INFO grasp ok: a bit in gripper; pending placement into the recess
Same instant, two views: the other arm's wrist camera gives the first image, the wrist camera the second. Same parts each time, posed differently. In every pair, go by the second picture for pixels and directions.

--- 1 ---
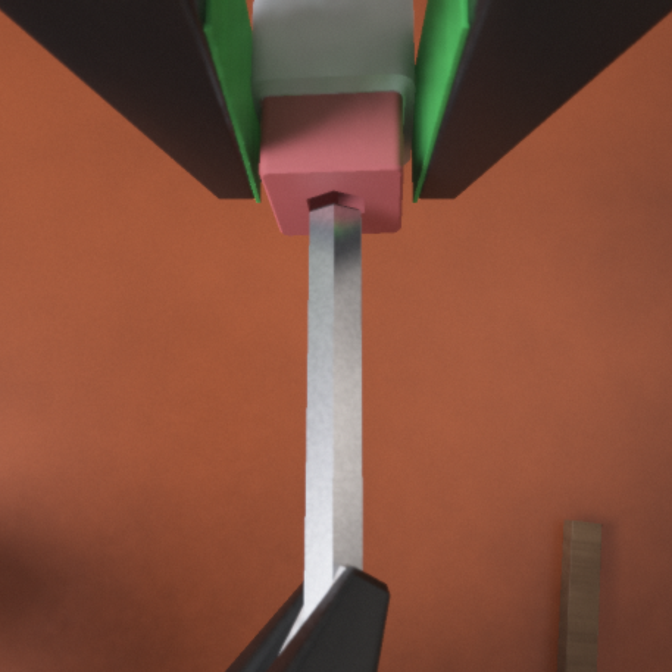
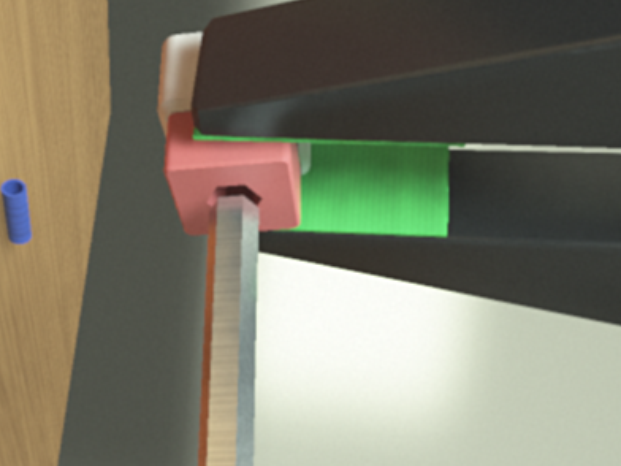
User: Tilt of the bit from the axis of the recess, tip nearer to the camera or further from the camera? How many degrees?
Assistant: 0°

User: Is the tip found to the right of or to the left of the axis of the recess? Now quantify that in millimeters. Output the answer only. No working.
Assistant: 0 mm

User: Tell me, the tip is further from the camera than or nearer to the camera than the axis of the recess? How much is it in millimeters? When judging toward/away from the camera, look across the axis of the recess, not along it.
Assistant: 0 mm

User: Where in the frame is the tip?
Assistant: (234, 207)

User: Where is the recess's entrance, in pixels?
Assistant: (234, 200)

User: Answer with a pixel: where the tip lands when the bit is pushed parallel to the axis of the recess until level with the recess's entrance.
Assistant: (234, 200)

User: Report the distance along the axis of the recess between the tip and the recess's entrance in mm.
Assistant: 1 mm

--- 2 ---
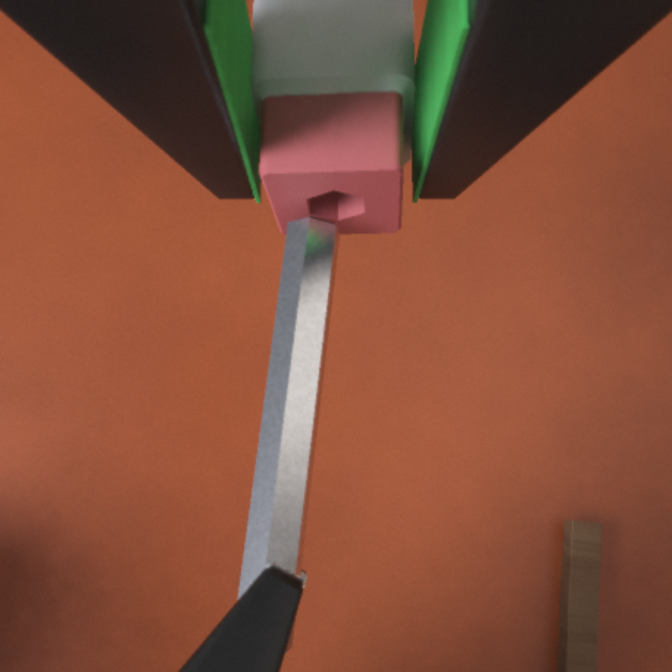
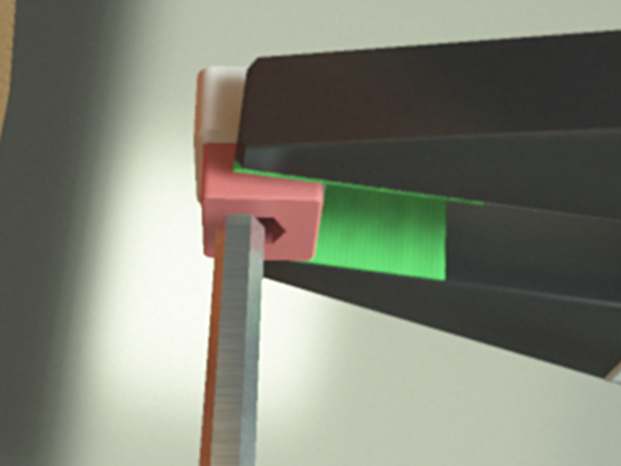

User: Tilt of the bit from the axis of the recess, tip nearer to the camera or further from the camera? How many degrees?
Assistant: Further, 6°

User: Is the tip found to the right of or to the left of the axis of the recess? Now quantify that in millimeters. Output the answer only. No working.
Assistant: Left, 3 mm

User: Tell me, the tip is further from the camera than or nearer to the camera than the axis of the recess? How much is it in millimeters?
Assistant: Nearer, 3 mm

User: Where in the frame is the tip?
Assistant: (240, 226)

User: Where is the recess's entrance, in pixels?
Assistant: (259, 230)

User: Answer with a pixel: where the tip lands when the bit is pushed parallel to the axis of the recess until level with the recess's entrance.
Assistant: (240, 218)

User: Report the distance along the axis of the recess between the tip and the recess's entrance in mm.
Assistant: 1 mm

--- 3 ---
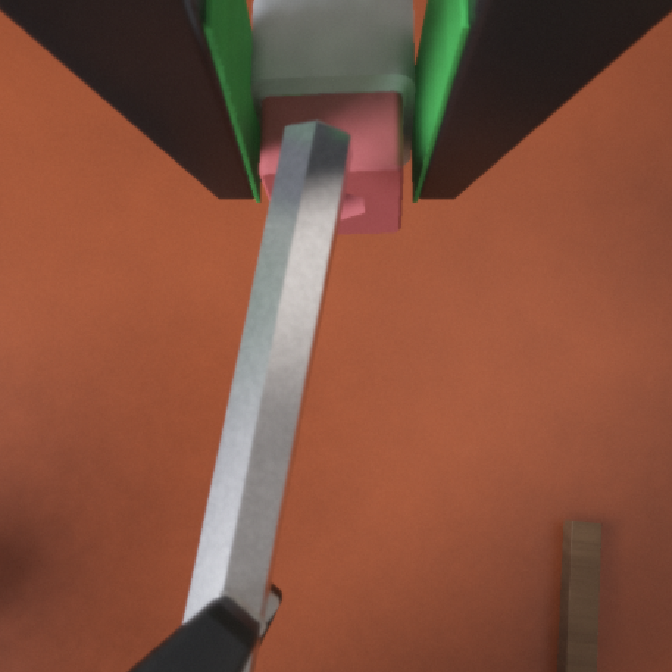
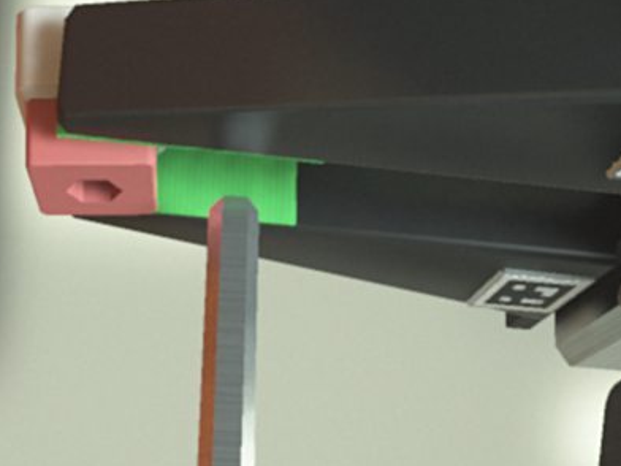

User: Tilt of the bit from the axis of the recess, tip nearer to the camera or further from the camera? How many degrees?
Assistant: Further, 10°

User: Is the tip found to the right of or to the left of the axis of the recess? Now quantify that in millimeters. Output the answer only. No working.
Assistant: Right, 20 mm

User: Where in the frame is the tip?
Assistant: (234, 207)

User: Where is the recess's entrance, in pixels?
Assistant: (94, 191)

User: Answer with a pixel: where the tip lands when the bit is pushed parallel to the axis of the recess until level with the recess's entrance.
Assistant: (233, 189)

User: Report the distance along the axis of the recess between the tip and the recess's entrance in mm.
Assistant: 3 mm
